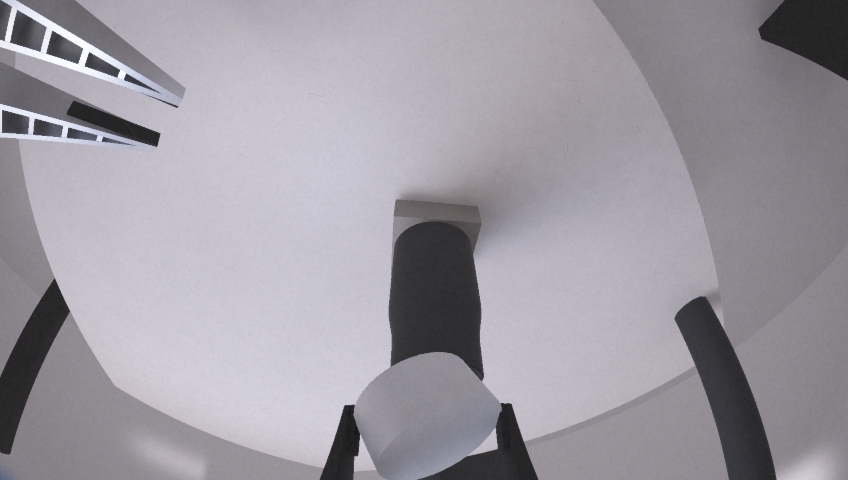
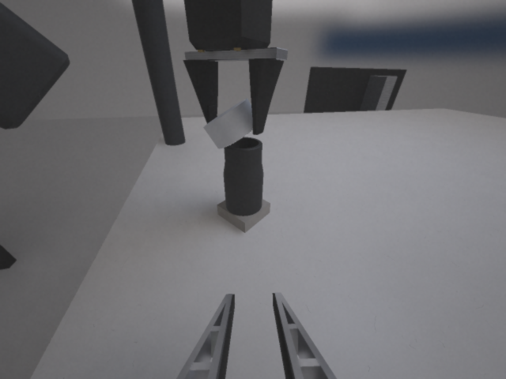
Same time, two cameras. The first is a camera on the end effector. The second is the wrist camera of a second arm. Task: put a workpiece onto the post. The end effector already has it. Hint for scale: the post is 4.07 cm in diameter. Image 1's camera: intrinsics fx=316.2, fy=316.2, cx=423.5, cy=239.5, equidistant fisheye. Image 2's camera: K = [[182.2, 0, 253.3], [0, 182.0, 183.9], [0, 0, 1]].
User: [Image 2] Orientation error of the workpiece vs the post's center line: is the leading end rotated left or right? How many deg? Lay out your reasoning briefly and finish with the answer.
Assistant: Leading end at x=238, y=134
20 mm back along its center line: x=226, y=114
If it were straight, that would be at x=237, y=111
The difference has a component of 12.1 px left
At about 1.17 px/mm, that's 12.1 / 1.17 = 10.3 mm
Its rear end leans asin(10.3 / 20) = 31° that way, so its leading end points right
Answer: Right, 31°

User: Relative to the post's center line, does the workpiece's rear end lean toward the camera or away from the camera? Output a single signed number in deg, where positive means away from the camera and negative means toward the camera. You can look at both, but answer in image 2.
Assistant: 5

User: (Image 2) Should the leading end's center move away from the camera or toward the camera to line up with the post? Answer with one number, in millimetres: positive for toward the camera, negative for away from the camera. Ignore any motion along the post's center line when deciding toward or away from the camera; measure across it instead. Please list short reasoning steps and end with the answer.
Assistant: Image 2: leading end at x=238, y=134, post at x=243, y=142
Image 1: leading end at x=413, y=398, post at x=436, y=382
Let g be the gap along the axis, d the offset away from image 2's camera, and s the offset to the right in image 2
s ≈ -4.4 mm
In image 2 it looks 7.1 mm out along the axis: 0.95 g + 0.33 d = 7.1
In image 1 it looks -8.4 mm across the axis (right is positive): 0.59 d - 0.81 s = -8.4
Solving: g = 14.5 mm, d = -20.3 mm
Answer: -20.3

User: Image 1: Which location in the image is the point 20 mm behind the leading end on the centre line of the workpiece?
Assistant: x=441, y=440

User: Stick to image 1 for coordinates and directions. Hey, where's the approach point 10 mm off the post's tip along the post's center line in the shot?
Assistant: x=437, y=403

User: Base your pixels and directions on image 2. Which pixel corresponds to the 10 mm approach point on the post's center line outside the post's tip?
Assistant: x=243, y=133

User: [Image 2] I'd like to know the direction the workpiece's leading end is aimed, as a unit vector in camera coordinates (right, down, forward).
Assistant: [0.50, 0.75, 0.42]

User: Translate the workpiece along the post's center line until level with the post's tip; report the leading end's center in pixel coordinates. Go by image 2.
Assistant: x=238, y=149

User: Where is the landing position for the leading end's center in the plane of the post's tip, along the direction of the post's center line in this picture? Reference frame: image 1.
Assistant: x=414, y=363

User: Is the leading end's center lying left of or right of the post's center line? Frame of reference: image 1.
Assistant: Left

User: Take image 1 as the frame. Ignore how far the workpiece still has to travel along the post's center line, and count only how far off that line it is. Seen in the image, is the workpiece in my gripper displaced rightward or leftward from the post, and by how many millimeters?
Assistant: Leftward, 9.0 mm

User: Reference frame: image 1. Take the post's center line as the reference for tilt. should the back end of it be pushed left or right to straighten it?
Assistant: left

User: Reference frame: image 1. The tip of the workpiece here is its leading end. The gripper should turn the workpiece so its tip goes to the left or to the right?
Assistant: So the tip goes to the right.
